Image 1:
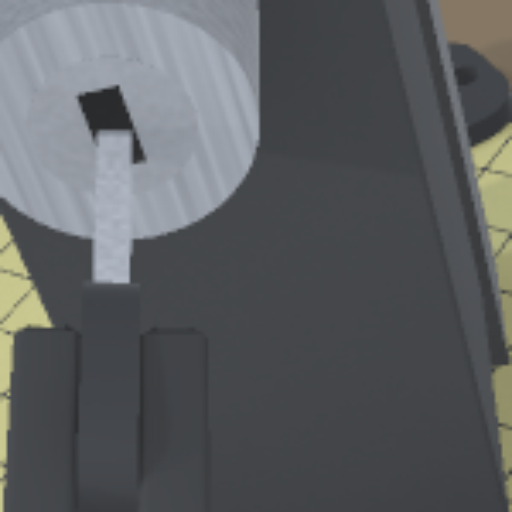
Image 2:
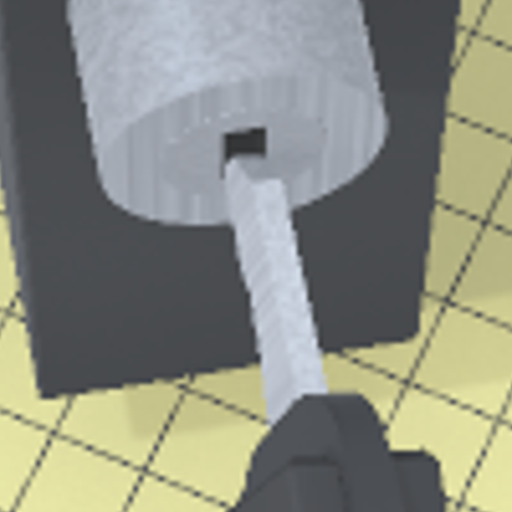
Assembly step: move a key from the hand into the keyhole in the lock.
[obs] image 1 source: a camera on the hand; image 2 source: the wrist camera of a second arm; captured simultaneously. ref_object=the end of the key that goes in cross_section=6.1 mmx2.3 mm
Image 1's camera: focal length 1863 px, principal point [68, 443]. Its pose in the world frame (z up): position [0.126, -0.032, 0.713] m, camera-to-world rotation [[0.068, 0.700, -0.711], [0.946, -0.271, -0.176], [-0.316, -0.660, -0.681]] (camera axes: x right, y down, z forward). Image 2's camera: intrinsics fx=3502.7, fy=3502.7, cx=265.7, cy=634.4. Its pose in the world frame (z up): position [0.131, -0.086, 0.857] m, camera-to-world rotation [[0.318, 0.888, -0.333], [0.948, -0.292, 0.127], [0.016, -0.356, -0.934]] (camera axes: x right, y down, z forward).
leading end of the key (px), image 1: [114, 139]
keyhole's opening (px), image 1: [112, 128]
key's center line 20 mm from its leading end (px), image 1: [110, 349]
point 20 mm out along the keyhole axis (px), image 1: [96, 324]
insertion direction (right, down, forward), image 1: [0.06, -0.73, 0.68]
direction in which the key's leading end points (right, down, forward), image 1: [0.03, -0.77, 0.64]
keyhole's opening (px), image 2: [243, 153]
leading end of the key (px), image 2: [243, 161]
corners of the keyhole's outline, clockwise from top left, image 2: [222, 132], [265, 125], [264, 173], [221, 179]
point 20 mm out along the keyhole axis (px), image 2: [296, 407]
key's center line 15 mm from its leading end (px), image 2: [285, 355]
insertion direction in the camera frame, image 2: [-0.18, -0.92, 0.35]
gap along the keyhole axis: 0.2 mm
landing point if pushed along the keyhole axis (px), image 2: [243, 158]
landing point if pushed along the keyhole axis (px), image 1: [115, 137]
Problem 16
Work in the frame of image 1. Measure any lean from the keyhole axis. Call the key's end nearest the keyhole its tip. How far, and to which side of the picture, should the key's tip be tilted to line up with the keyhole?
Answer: 2° to the right
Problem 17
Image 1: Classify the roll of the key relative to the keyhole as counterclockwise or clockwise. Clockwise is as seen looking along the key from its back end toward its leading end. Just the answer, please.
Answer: clockwise
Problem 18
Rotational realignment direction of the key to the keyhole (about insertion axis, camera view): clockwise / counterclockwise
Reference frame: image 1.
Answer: counterclockwise
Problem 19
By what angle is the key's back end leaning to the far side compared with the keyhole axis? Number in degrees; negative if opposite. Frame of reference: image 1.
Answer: 3
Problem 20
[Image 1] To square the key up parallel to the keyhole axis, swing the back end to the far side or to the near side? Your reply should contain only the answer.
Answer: near side
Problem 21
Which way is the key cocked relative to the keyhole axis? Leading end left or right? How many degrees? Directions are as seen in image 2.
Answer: 0 deg
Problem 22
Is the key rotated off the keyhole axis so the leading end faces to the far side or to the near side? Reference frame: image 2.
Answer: near side
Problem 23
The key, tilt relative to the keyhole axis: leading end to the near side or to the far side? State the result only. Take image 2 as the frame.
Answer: near side
